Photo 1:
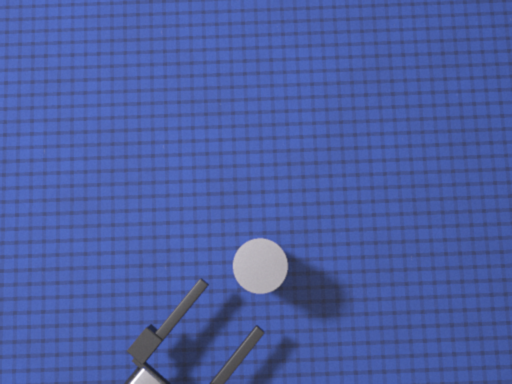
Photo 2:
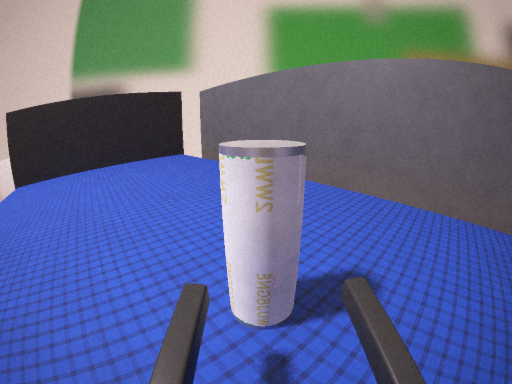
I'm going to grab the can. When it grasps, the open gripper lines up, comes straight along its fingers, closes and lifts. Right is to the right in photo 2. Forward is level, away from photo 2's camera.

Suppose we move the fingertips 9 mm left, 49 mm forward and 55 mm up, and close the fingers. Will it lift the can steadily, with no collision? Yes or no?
Yes

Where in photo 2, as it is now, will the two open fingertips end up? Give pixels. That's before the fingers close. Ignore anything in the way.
(201, 164) and (313, 163)

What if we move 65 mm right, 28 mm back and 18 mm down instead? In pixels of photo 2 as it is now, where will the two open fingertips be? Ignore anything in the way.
(344, 352) and (444, 320)

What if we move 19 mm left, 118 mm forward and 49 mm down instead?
(216, 250) and (280, 249)
